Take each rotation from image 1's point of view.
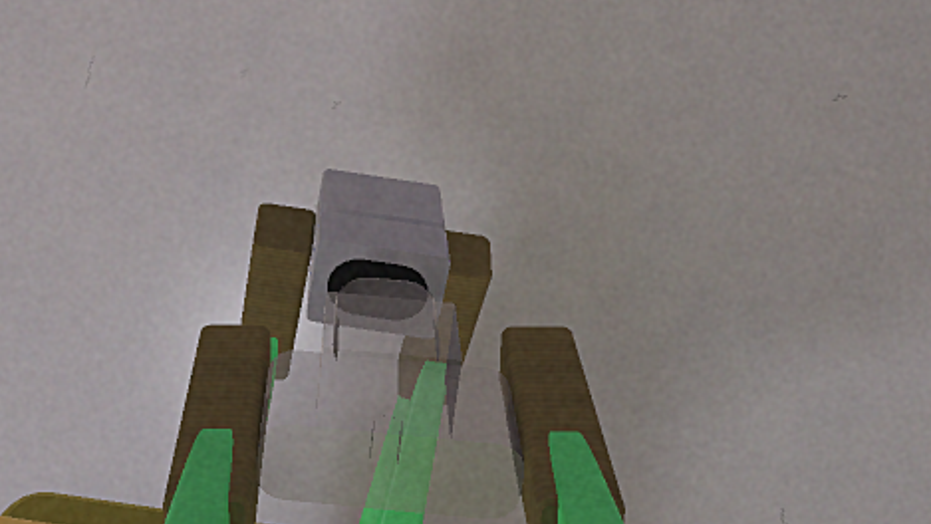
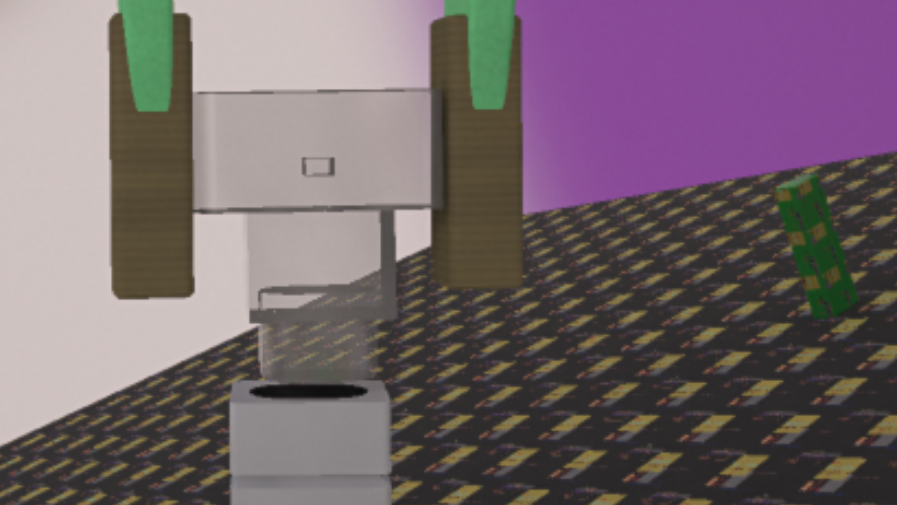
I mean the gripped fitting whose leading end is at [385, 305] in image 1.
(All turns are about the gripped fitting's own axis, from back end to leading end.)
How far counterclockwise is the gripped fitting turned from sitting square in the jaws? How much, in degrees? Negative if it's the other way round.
-5.5
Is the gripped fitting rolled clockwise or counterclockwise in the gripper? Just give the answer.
Clockwise
